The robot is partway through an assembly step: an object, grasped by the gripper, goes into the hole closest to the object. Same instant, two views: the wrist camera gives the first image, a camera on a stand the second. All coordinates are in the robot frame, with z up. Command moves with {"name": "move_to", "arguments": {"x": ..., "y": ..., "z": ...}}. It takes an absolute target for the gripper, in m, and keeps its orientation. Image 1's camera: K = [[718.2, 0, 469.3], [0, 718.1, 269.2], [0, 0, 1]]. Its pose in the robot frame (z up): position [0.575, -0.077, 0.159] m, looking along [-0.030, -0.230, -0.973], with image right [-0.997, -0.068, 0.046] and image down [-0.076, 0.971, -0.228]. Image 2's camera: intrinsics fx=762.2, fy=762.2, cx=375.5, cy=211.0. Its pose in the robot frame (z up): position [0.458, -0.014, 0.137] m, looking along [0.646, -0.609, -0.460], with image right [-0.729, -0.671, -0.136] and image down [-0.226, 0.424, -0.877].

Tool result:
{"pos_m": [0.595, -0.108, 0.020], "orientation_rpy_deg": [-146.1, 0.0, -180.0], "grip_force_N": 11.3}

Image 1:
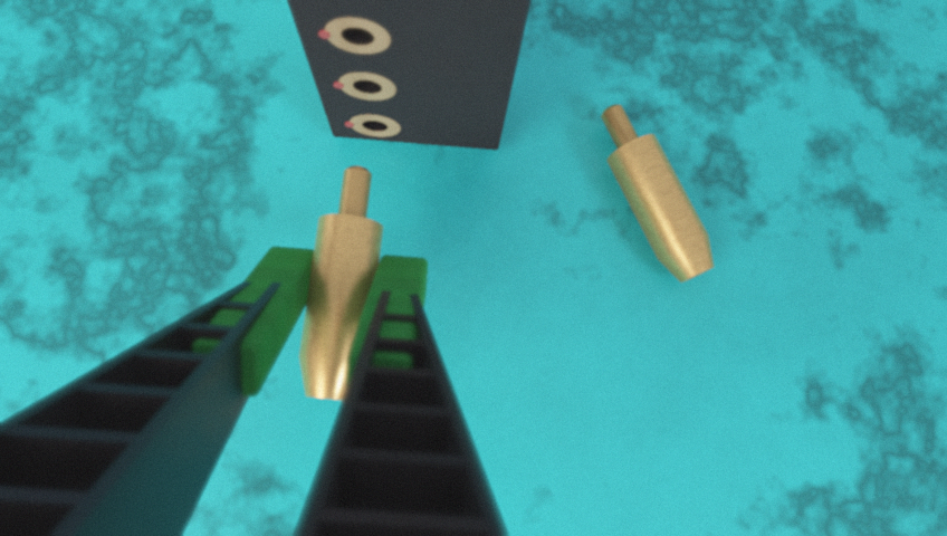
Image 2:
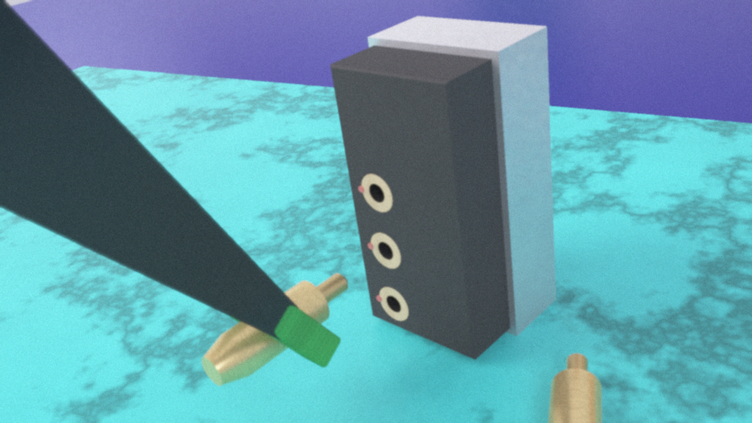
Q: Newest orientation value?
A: [-146.1, 0.0, -180.0]

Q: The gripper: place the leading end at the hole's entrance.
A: {"name": "move_to", "arguments": {"x": 0.595, "y": -0.126, "z": 0.020}}
